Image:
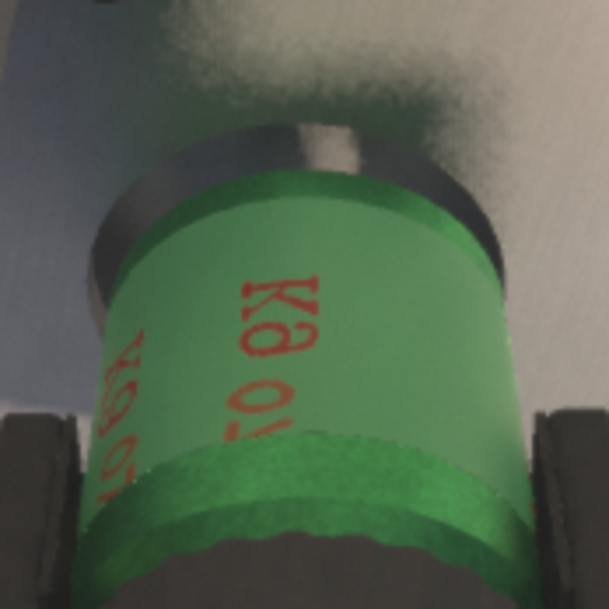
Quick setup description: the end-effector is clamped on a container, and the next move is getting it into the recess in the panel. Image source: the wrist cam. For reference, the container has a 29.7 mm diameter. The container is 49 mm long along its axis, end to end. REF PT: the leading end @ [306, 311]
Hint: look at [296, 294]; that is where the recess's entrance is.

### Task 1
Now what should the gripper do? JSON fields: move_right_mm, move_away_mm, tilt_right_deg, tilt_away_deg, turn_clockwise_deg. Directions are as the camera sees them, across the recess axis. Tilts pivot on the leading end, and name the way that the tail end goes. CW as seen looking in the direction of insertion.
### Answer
{"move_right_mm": -0.8, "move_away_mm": -0.5, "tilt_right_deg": 0, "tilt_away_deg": 0, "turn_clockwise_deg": 0}
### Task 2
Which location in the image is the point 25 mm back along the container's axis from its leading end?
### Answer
[307, 547]
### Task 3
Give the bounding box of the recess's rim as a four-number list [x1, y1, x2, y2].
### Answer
[87, 124, 504, 441]
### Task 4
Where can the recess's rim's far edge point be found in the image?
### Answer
[297, 442]
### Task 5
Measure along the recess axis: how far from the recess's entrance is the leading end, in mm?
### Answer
1.5 mm
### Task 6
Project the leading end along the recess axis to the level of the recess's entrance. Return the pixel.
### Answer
[306, 299]
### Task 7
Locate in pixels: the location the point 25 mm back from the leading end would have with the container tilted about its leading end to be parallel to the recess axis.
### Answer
[309, 549]
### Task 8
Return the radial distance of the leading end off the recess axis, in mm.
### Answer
0.9 mm
